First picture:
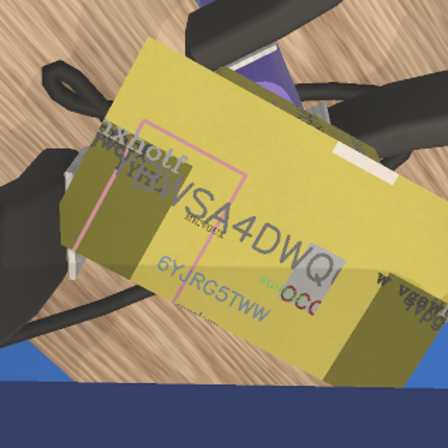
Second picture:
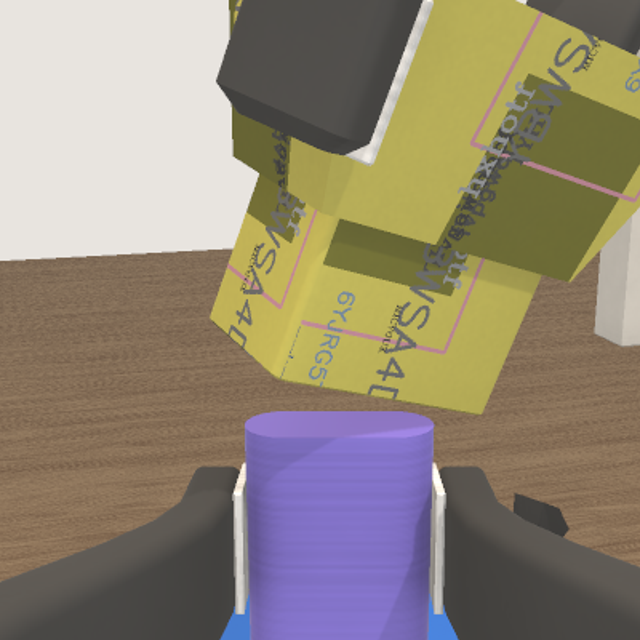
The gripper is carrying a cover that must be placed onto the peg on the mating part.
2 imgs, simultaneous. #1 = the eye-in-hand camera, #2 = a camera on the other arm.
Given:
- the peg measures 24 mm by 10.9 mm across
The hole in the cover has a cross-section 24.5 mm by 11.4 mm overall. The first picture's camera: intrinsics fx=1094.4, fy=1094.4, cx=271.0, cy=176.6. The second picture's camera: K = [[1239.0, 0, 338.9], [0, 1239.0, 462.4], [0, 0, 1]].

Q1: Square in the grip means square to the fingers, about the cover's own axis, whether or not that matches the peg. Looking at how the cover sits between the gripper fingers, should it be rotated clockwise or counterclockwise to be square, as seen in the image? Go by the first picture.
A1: Counterclockwise
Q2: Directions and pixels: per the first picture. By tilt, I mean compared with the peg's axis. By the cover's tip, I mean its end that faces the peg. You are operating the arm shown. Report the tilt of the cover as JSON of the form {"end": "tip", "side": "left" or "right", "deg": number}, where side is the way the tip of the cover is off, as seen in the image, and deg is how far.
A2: {"end": "tip", "side": "right", "deg": 4}
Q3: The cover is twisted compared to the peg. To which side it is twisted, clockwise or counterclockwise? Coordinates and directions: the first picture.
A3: Counterclockwise
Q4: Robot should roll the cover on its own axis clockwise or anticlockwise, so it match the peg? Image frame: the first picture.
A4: clockwise
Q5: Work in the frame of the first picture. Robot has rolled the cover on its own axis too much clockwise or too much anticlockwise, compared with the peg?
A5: anticlockwise
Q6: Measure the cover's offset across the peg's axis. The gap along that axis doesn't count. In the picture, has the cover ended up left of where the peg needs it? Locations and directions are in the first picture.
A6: Yes
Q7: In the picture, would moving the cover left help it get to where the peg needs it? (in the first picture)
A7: No
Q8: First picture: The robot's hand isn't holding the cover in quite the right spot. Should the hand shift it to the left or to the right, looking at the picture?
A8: It should shift it to the right.
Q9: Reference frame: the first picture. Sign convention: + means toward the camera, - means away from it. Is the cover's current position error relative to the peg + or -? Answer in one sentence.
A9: The error is +.
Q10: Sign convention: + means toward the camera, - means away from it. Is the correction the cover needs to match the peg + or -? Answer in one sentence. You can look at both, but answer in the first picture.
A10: The correction is -.
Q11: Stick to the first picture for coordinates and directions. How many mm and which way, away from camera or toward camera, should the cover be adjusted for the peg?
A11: 0.7 mm away from the camera.
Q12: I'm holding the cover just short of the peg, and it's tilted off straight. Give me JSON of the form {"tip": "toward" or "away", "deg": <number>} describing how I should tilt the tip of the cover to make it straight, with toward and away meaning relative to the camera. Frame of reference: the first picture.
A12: {"tip": "toward", "deg": 20}
